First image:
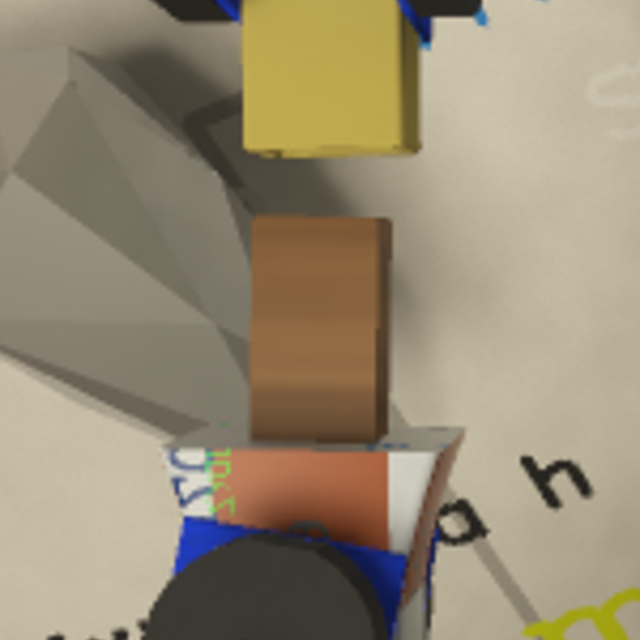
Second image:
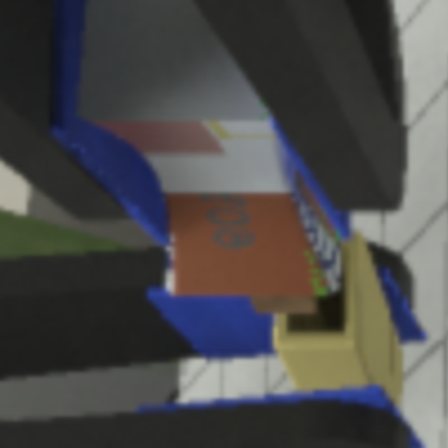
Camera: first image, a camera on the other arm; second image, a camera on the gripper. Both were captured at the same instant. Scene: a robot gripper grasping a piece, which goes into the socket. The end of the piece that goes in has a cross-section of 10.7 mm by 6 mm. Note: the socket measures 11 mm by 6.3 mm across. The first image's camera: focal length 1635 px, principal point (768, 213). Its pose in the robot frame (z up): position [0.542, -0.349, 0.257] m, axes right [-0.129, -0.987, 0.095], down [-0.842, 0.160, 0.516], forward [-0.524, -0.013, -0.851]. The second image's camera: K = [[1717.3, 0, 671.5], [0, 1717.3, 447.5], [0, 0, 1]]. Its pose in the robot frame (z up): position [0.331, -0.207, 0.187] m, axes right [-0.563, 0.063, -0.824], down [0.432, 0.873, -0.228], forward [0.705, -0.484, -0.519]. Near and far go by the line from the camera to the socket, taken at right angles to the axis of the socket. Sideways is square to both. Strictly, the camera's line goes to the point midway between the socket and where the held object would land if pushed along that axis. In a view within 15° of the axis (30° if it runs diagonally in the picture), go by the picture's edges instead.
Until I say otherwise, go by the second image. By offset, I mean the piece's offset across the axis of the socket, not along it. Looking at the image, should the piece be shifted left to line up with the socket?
No
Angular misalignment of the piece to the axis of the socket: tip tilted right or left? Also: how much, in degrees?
2° left
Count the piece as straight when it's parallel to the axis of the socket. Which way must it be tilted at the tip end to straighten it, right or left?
right
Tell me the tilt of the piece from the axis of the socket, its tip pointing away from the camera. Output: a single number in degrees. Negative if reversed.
4
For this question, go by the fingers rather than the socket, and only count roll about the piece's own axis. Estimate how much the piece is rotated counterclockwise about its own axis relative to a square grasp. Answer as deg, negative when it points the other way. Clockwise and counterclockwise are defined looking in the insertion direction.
0
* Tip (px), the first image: (323, 216)
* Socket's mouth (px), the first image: (335, 152)
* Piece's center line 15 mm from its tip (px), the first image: (321, 387)
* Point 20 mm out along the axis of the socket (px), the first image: (339, 377)
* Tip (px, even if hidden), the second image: (288, 268)
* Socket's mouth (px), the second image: (318, 287)
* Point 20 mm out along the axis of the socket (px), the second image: (279, 193)
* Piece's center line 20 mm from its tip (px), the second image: (257, 177)
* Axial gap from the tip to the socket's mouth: 6 mm
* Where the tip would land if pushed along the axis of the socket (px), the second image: (299, 293)
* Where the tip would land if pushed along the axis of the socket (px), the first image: (322, 150)
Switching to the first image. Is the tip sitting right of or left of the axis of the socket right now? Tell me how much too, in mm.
1 mm left
